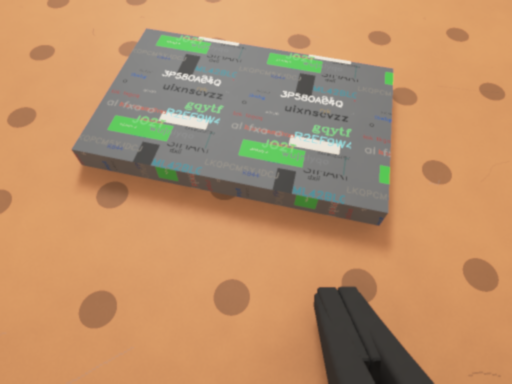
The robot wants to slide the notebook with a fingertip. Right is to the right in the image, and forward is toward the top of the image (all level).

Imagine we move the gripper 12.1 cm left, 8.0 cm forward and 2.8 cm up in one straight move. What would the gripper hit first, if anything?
Nothing

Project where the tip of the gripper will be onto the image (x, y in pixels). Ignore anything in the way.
[18, 69]

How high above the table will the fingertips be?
3.3 cm

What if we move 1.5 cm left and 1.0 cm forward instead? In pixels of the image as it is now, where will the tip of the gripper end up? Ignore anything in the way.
[291, 269]
